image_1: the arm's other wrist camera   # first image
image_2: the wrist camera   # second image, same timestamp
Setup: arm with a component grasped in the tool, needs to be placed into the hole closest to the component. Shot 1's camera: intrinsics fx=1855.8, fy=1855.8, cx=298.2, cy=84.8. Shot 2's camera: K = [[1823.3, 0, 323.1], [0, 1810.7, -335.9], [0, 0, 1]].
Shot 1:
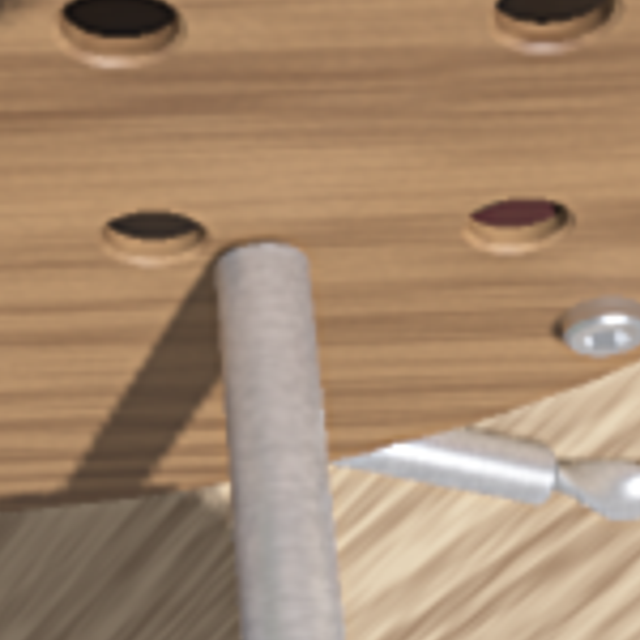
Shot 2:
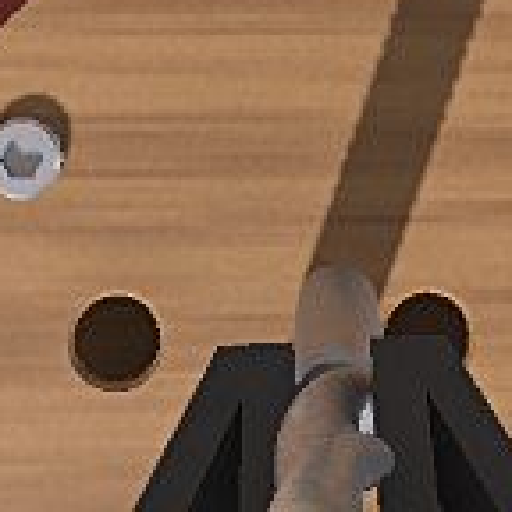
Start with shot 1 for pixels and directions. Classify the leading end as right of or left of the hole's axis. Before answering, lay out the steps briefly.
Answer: Leading end at (261, 258), hole at (153, 239)
Gap along the axis ≈ 0.3 mm
Pushed straight in, it lands at (261, 254)
Its miss has a component of 107.6 px right
Scale that way ≈ 16.07 px/mm
Offset = 107.6 / 16.07 = 6.7 mm
Answer: Right
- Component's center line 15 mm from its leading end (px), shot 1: (280, 485)
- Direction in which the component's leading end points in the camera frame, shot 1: [-0.08, -0.83, 0.55]
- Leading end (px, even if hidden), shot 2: (337, 304)
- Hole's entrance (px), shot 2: (428, 338)
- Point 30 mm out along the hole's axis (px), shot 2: (479, 442)
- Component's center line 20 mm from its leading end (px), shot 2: (336, 361)
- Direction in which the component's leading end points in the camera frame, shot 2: [0.01, 0.17, 0.99]
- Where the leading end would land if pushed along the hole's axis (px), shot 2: (337, 303)

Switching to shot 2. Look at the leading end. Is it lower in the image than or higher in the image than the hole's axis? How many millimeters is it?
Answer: 2.4 mm higher
